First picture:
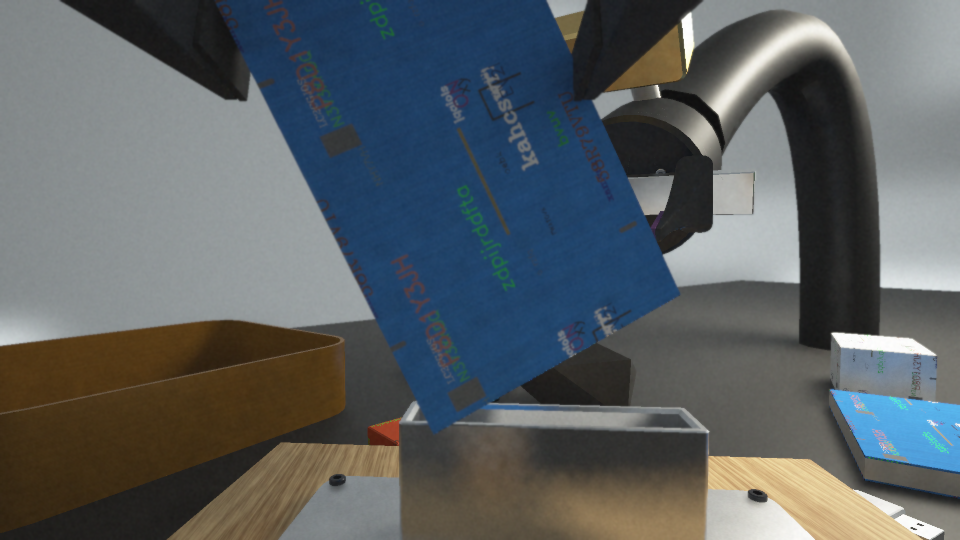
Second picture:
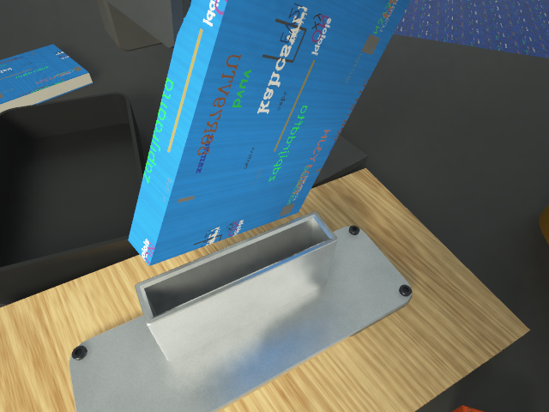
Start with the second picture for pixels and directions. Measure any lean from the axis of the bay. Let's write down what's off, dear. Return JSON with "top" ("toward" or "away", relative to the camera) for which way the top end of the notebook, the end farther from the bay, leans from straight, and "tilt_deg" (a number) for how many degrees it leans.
{"top": "away", "tilt_deg": 12.6}
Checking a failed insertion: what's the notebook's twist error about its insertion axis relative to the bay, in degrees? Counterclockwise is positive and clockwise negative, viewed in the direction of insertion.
16.7°
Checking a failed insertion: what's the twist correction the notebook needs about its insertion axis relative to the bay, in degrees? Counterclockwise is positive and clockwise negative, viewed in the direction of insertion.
-16.7°
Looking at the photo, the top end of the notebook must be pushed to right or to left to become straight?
left
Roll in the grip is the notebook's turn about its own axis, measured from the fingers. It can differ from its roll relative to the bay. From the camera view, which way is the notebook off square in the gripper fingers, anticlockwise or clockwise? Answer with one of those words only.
anticlockwise
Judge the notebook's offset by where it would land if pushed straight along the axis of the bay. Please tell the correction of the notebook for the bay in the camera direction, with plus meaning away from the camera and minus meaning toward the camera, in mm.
-5.0 mm
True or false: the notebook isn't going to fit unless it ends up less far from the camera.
True
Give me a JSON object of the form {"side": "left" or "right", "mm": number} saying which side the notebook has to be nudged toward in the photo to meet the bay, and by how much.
{"side": "right", "mm": 3.6}
